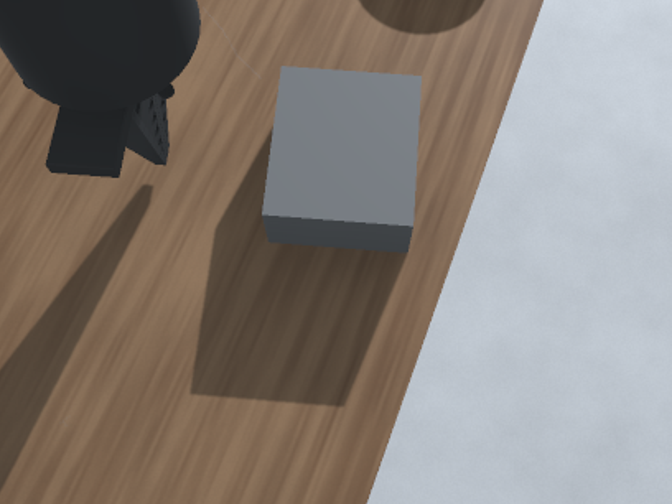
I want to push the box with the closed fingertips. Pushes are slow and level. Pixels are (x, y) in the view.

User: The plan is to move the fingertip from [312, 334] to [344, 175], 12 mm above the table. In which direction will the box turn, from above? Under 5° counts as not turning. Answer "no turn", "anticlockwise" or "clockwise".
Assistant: no turn
